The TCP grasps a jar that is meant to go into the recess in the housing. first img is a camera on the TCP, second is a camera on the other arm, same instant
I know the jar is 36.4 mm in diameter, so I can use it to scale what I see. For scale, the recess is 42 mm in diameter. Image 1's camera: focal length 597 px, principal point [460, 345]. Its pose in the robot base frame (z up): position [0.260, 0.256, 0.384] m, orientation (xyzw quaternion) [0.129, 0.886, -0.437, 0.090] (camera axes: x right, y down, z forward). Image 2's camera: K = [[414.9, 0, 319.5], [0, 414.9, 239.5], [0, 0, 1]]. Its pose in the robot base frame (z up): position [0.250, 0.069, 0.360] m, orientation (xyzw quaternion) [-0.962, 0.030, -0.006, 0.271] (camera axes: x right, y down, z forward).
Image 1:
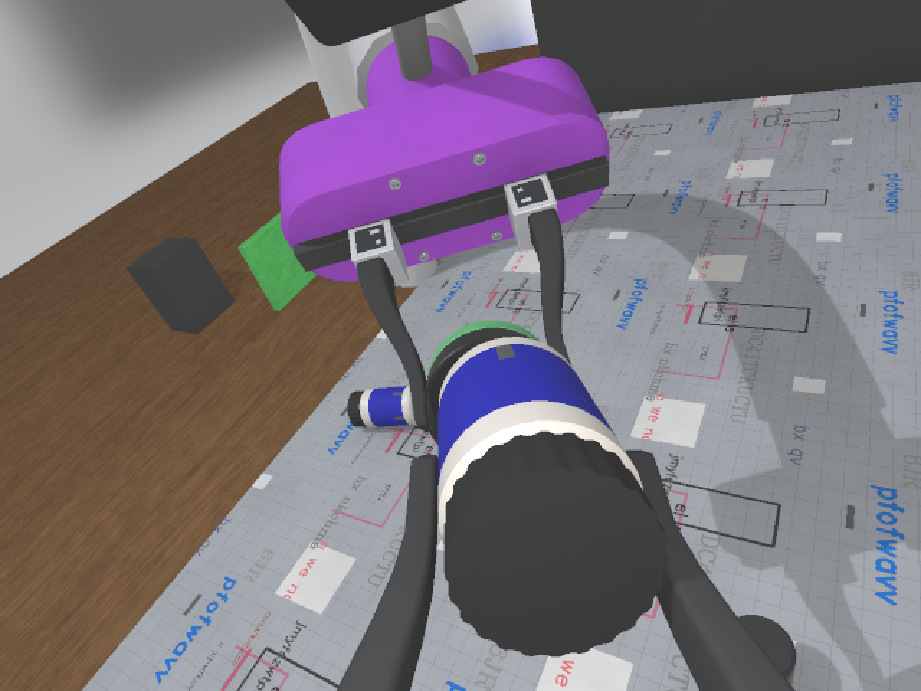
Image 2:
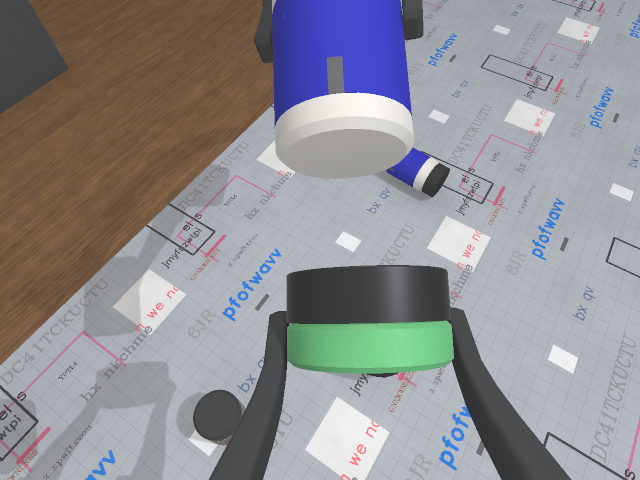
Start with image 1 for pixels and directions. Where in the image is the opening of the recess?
[495, 407]
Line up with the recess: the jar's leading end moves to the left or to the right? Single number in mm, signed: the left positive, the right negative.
4.3
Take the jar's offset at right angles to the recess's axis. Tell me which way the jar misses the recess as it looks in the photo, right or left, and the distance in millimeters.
Right, 4.3 millimeters
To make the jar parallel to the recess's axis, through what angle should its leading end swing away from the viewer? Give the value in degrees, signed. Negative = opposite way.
1.9
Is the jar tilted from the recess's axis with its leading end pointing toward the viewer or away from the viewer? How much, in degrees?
Toward, 1.9 deg
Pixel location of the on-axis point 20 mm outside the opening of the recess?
[499, 434]
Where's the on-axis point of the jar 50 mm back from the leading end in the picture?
[541, 515]
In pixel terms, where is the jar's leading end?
[509, 402]
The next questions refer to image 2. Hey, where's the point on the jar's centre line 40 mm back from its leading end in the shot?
[336, 25]
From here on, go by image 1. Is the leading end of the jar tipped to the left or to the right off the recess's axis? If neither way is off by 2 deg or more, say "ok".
ok
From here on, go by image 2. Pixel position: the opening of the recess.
[365, 273]
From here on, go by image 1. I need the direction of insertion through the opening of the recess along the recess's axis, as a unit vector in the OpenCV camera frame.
[0.00, -0.28, 0.96]
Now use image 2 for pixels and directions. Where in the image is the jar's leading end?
[344, 157]
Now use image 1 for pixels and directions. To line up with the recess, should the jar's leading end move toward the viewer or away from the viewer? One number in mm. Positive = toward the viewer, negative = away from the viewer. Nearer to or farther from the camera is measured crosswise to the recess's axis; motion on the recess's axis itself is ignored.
-12.7
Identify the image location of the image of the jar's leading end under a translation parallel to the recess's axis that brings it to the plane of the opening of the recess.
[501, 366]
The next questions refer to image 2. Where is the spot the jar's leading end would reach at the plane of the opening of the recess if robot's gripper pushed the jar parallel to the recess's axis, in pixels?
[348, 269]
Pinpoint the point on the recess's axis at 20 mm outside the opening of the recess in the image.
[362, 204]
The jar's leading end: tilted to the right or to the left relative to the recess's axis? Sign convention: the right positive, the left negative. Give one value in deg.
1.5
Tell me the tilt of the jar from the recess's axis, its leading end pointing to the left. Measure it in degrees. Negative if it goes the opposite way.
-1.5
